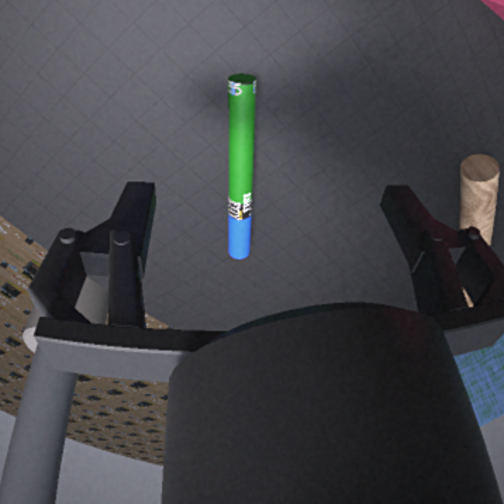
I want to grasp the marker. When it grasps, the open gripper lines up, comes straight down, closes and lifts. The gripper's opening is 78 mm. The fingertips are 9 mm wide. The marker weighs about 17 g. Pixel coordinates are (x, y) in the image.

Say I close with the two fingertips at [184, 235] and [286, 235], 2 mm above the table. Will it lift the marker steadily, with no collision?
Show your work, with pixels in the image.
Way in: clear.
The fingers overlap it by 14 mm from their tips.
Width at the pads: 16 mm
Once gripped, the pads press on it head-on.
Weight: about 17 g
Center of mass: [240, 178], 59 mm horizontally from the middle of where it's gripped
The pads can hold that.
Answer: Yes.
